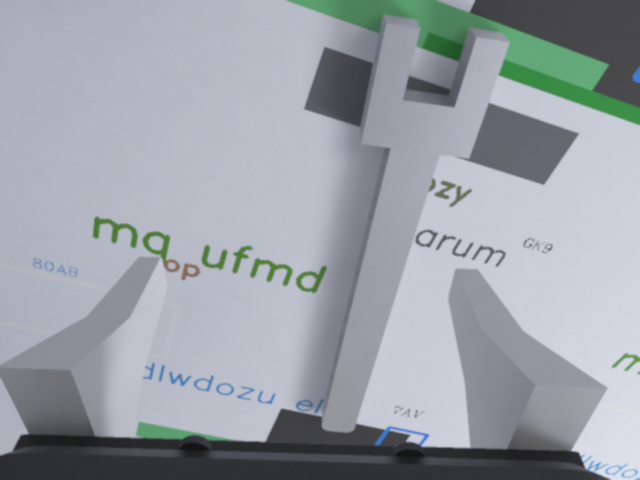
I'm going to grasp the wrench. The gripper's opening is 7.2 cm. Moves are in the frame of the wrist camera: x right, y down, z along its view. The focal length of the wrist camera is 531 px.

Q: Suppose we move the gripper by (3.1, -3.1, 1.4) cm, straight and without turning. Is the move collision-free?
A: Yes.
